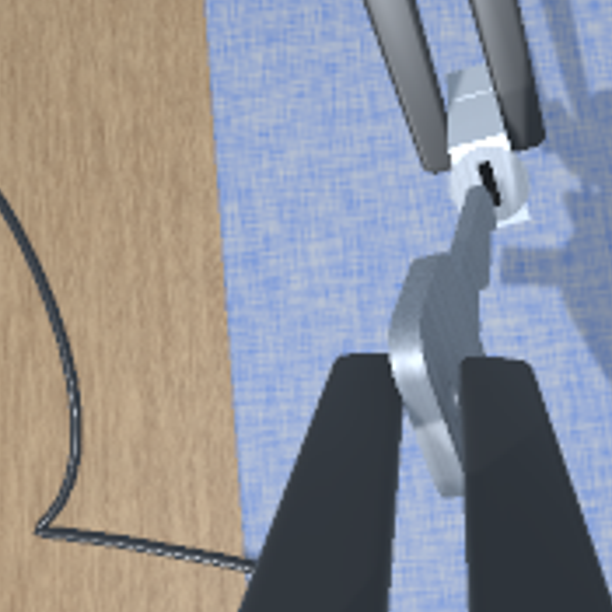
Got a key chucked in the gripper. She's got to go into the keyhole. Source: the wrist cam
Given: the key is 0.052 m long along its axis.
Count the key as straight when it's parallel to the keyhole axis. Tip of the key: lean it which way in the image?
Left

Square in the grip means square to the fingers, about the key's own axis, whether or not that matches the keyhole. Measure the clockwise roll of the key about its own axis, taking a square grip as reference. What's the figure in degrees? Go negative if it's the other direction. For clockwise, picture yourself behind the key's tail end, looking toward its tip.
-20

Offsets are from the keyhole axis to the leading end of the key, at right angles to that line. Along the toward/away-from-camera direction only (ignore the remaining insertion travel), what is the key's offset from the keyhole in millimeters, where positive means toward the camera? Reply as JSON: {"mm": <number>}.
{"mm": 3}

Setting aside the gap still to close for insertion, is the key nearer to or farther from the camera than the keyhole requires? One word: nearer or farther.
nearer

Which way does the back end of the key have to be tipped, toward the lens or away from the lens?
Toward the lens

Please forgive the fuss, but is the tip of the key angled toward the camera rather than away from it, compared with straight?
Yes

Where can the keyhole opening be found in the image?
(489, 184)

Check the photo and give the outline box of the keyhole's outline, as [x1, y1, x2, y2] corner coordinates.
[476, 160, 502, 208]

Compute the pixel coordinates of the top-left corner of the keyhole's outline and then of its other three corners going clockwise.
(476, 163), (489, 160), (502, 204), (489, 208)

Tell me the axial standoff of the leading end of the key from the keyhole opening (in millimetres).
18 mm

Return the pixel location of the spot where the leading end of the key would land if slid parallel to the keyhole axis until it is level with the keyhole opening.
(480, 166)

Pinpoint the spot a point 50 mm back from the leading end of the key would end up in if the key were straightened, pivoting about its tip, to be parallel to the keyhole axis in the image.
(511, 386)

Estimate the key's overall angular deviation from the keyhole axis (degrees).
10°
